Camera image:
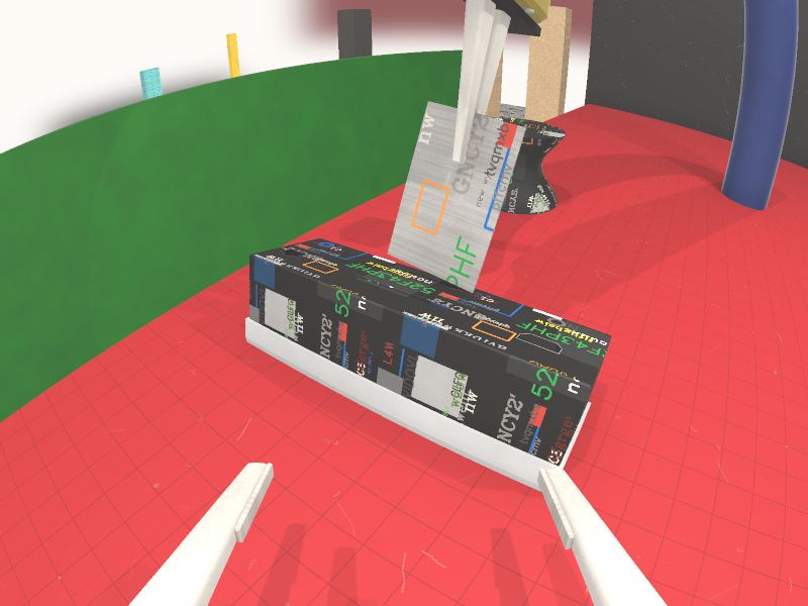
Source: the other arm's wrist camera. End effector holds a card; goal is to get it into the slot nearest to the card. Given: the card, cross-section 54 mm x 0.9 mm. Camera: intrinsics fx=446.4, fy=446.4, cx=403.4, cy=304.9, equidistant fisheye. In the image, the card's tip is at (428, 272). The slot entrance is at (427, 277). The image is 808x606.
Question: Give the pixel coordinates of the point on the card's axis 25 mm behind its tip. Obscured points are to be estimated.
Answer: (441, 228)
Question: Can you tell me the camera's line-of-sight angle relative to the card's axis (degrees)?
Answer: 71.8
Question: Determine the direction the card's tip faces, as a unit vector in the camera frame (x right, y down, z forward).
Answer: [-0.25, 0.88, 0.39]
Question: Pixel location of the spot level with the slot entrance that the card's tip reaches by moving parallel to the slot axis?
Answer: (427, 280)
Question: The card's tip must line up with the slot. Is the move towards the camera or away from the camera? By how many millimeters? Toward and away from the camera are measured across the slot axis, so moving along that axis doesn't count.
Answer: 4.0 mm away
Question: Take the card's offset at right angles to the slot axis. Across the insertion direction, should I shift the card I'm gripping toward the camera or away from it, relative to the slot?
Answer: I should shift it away from the camera.
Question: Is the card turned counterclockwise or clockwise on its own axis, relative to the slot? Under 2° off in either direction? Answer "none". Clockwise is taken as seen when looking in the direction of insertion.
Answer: none
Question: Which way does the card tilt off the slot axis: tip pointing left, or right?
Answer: left
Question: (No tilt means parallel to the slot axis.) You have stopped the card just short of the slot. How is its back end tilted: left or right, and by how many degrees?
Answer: Right, 7.1°
